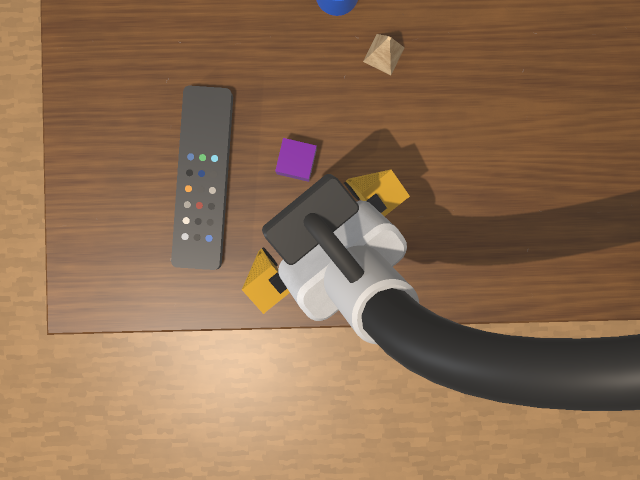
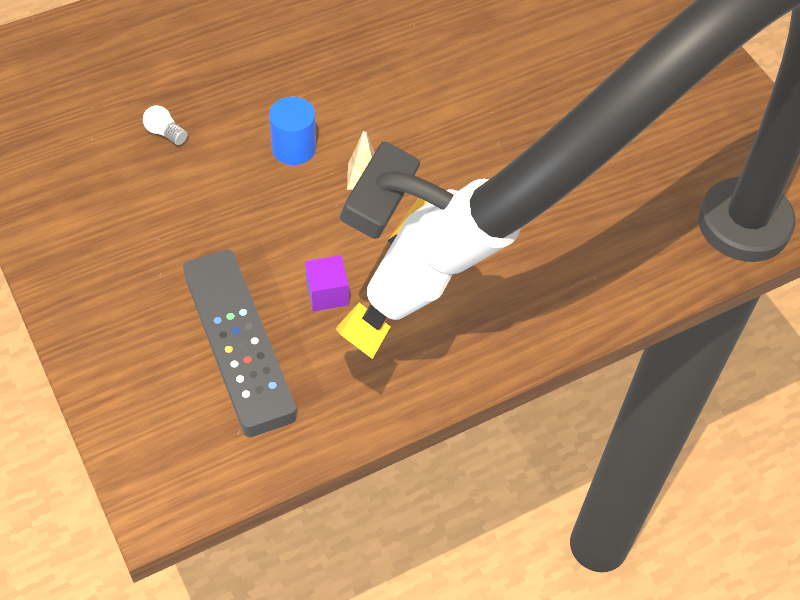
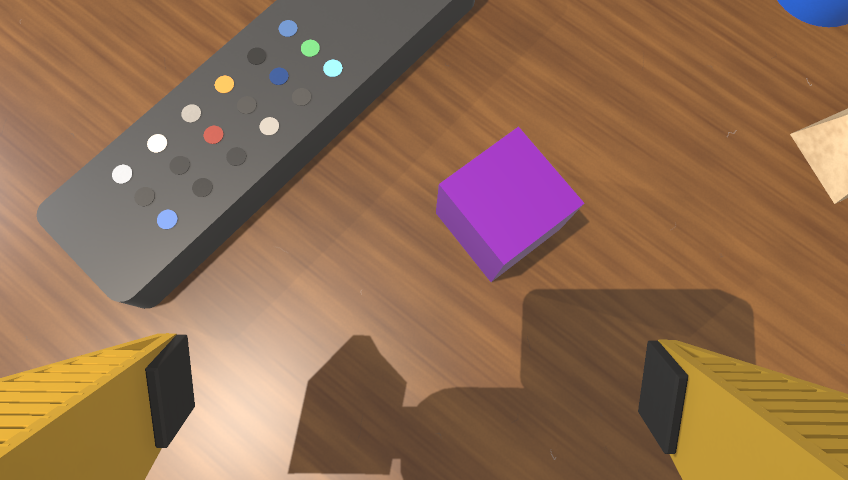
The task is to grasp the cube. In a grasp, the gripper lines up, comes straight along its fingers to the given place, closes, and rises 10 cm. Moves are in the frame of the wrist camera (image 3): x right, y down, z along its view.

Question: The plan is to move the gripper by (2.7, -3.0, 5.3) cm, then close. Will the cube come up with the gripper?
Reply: No.

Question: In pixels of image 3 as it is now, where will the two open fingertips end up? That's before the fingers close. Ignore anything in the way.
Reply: (352, 229) and (665, 233)

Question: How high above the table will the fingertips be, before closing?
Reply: 4.6 cm
